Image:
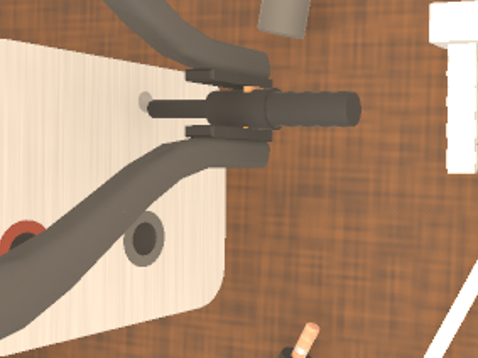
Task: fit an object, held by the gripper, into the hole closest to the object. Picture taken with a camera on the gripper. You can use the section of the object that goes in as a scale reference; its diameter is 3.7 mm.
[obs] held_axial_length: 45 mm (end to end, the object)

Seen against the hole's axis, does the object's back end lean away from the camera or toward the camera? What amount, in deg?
Away, 1°

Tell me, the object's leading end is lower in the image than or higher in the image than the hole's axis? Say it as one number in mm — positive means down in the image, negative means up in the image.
1.5

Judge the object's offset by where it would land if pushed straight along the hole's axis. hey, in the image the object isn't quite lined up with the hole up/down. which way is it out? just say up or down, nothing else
down

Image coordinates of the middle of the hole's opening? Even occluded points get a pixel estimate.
(145, 101)

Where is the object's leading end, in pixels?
(153, 109)

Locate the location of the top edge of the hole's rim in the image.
(145, 91)

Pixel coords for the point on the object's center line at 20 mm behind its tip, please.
(238, 109)

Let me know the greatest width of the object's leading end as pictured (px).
18 px

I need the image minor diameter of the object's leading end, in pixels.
13 px

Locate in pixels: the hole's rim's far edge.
(153, 101)

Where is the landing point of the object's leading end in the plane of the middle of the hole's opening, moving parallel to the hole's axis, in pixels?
(148, 109)

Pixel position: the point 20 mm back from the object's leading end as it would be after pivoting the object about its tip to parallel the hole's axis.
(237, 107)
